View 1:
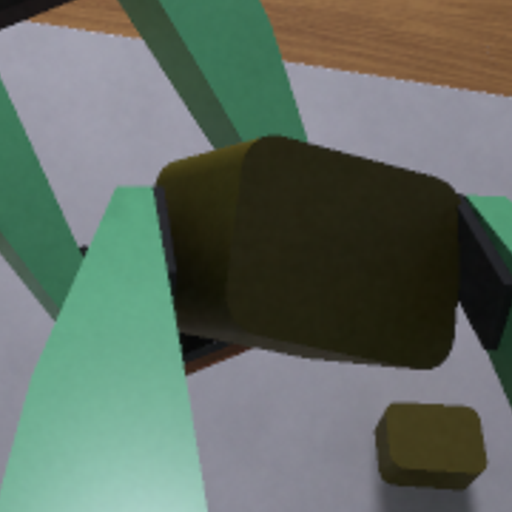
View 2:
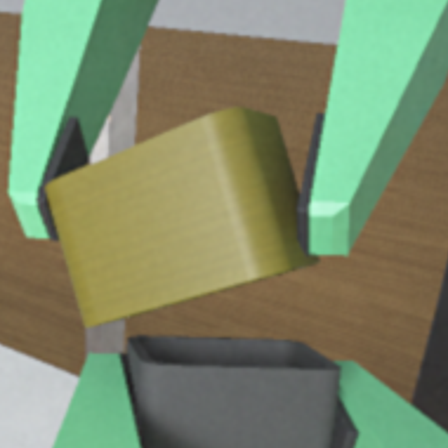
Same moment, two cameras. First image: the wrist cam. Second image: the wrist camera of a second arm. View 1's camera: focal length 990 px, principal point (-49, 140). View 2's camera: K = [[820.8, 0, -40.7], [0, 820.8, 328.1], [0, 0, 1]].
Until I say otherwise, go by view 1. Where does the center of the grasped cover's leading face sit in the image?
(246, 259)

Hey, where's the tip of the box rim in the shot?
(208, 277)

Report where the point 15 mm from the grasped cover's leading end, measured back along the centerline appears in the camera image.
(298, 256)

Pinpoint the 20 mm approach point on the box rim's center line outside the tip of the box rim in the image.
(227, 262)

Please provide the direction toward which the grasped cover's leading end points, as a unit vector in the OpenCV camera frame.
[-0.26, 0.15, 0.95]

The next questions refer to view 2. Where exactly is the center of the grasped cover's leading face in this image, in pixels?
(200, 296)

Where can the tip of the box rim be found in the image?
(226, 351)

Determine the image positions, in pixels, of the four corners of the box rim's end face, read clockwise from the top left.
(124, 334), (299, 339), (348, 371), (142, 364)

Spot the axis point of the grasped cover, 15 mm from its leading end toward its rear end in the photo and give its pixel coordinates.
(178, 219)

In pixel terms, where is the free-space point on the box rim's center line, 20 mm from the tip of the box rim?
(235, 244)

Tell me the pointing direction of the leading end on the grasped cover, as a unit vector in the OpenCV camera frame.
[0.27, 0.96, -0.05]

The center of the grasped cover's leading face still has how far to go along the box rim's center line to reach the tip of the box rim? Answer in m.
0.0102 m

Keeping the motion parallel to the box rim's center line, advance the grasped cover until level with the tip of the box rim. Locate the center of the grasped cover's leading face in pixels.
(197, 350)

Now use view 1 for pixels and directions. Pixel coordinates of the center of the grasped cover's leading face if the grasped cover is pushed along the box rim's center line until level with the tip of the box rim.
(236, 267)

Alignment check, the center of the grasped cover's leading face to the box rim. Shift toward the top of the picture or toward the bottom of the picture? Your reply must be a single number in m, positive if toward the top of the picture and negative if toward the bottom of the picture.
-0.0018

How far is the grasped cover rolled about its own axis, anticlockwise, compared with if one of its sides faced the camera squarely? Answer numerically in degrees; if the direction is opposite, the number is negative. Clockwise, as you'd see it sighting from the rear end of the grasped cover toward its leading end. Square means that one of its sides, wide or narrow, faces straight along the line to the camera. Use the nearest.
-15

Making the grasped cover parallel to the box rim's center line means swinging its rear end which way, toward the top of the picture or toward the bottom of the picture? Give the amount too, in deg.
up, 6 degrees

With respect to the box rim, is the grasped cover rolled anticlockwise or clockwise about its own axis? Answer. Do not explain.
clockwise

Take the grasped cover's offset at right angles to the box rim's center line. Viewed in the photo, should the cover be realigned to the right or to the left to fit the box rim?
Left

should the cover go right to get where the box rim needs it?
no

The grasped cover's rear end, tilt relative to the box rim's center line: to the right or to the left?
right

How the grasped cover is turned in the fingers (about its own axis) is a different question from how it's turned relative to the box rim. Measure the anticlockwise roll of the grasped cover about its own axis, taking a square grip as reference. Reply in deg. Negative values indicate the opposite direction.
-9
